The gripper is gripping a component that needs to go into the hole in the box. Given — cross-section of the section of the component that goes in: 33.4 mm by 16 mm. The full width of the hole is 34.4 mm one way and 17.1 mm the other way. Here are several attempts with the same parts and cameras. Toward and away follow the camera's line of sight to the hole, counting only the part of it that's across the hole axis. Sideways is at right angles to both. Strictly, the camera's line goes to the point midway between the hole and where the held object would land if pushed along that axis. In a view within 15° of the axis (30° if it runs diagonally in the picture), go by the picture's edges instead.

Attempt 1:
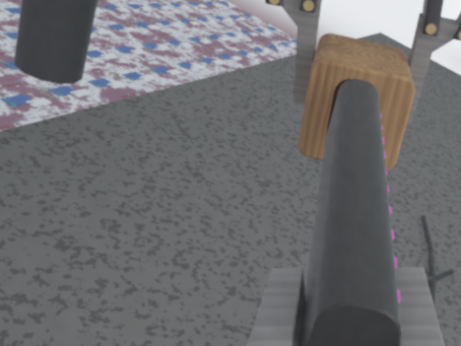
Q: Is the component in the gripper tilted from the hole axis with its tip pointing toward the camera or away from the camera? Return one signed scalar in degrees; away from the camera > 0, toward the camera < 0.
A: 0
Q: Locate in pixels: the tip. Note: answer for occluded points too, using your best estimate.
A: [351, 119]

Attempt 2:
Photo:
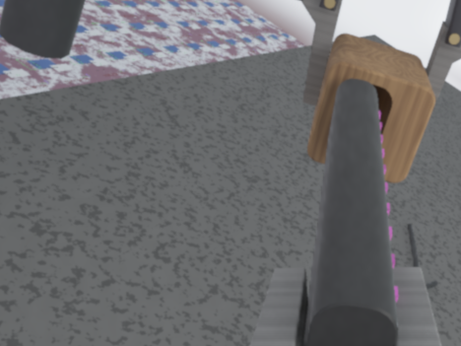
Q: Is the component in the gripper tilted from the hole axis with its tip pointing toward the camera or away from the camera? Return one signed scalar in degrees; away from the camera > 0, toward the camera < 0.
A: 0
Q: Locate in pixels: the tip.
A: [351, 119]

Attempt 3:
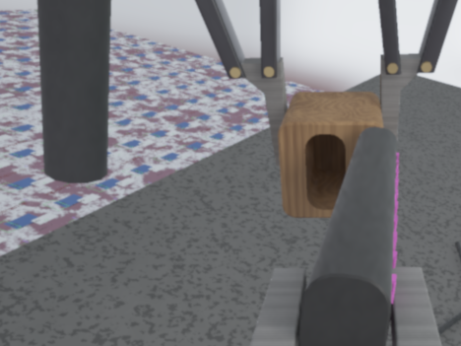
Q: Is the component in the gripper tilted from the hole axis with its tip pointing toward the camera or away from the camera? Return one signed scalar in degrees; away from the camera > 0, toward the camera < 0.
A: 6
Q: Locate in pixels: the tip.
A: [374, 167]

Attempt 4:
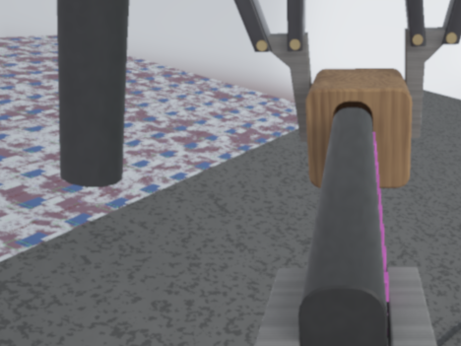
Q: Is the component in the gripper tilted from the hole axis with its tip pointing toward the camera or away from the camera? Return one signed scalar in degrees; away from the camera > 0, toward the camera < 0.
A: 0
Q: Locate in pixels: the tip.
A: [352, 148]

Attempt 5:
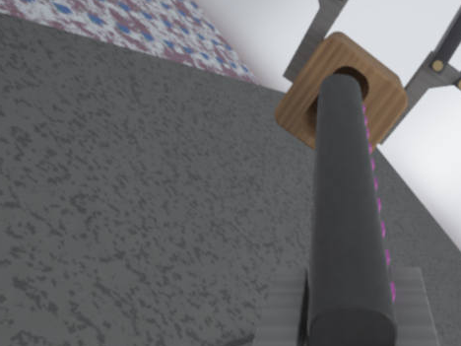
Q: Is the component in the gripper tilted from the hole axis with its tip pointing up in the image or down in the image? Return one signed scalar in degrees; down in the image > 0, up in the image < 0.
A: -10
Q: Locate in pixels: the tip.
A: [337, 115]

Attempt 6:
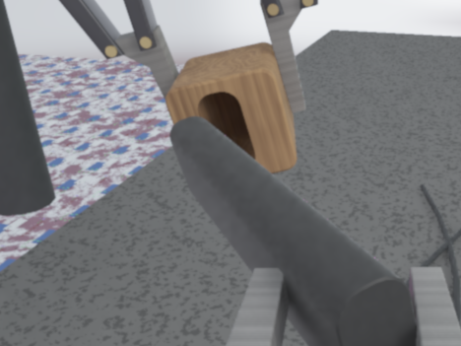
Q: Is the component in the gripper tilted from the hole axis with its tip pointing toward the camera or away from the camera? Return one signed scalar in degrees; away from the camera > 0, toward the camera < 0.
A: 12
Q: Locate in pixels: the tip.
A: [199, 158]
